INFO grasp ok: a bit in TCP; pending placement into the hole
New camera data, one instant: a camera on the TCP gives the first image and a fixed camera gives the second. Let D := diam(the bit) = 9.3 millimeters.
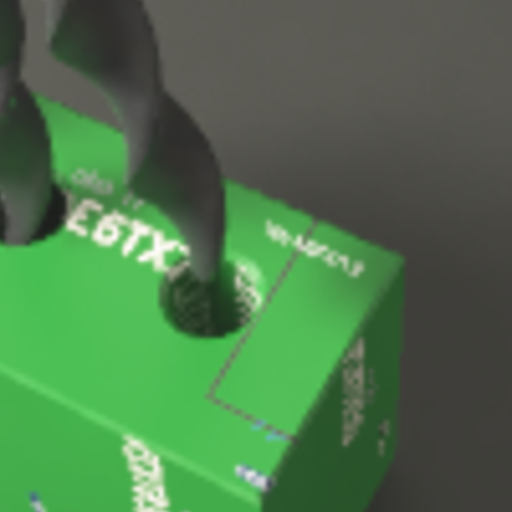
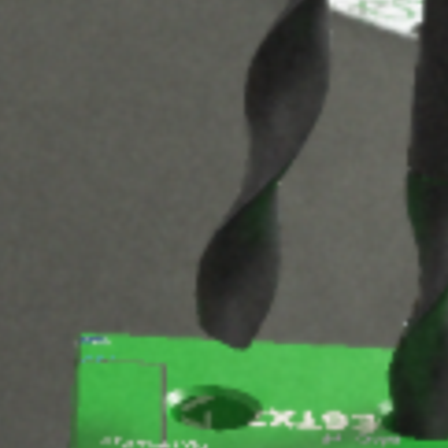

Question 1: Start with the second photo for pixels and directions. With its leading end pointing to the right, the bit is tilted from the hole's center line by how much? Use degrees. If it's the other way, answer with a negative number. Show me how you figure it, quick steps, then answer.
Leading end at (222, 334)
30 mm back along its center line: (286, 84)
If it were straight, that would be at (242, 87)
The difference has a component of 44.7 px to the right
At about 9.01 px/mm, that's 44.7 / 9.01 = 5.0 mm
Its rear end leans asin(5.0 / 30) = 10° that way, so its leading end points to the left
Answer: -10
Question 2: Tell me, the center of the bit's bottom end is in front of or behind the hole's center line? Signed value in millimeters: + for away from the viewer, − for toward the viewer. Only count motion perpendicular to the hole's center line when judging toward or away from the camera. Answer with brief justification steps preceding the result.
The second photo: leading end at (222, 334), hole at (212, 407)
The first photo: leading end at (206, 242), hole at (211, 294)
Let g be the gap along the axis, d the offset away from the second photo's camera, and s the offset to the right in the second photo
s ≈ 0.5 mm
In the second photo it looks 8.2 mm out along the axis: 0.9 g + 0.44 d = 8.2
In the first photo it looks 5.3 mm out along the axis: 0.49 g - 0.69 d + 0.53 s = 5.3
Solving: g = 9.4 mm, d = -0.6 mm
Answer: -0.6
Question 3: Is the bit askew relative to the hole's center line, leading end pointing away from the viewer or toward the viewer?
toward
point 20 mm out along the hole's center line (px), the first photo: (200, 194)
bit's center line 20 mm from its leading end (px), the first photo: (152, 138)
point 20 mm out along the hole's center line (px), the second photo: (225, 245)
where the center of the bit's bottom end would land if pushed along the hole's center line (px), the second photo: (216, 410)
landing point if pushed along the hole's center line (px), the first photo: (211, 287)
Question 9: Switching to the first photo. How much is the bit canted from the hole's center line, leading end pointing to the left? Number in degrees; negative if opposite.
-11
